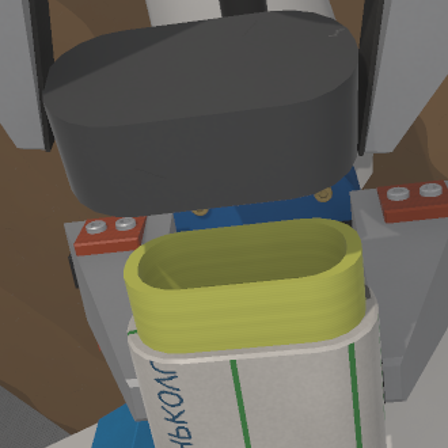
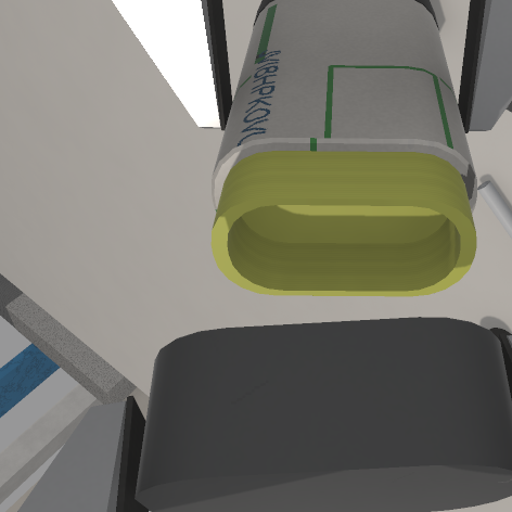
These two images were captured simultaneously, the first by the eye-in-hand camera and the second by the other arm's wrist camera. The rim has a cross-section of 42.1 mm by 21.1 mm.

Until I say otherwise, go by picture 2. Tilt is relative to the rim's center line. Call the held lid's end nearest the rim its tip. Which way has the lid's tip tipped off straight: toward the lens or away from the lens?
Toward the lens, by 15°.

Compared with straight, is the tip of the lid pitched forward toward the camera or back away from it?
The tip is pitched forward toward the camera.

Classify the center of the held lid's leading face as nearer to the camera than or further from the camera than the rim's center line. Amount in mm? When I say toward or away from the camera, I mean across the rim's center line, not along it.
Further, 2.0 mm

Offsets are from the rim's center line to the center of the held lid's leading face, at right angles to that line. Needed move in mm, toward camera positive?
2.0 mm

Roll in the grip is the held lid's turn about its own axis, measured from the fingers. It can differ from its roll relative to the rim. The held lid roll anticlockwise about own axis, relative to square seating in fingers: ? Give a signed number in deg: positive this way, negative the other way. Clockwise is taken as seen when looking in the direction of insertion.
2

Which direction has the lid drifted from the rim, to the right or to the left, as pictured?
It has drifted to the left.

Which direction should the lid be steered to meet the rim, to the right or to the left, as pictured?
It should be steered to the right.

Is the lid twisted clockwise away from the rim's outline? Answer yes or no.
No

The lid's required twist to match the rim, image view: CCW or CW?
CW
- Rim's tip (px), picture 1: (240,254)
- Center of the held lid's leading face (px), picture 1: (211,156)
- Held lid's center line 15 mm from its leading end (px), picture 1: (199,78)
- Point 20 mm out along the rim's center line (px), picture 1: (224,151)
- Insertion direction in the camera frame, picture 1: [0.16, 0.85, 0.50]
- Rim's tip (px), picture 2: (344,250)
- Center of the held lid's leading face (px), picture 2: (329,362)
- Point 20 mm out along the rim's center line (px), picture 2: (343,351)
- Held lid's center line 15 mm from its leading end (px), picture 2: (332,477)
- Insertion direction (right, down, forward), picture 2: [0.00, -0.65, 0.76]
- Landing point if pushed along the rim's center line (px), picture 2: (332,259)
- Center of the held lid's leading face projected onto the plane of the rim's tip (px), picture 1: (229,261)

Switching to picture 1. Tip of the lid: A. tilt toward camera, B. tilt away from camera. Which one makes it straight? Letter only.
A

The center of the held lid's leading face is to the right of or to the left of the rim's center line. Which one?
Left

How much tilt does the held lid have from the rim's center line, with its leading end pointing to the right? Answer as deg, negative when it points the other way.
-1
